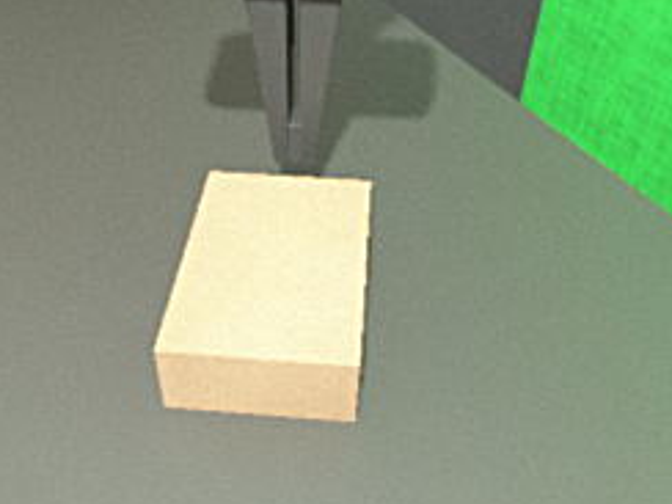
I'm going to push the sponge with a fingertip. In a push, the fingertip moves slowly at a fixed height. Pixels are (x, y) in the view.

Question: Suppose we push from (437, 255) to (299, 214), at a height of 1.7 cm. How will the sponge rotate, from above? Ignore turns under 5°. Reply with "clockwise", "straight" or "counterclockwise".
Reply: counterclockwise
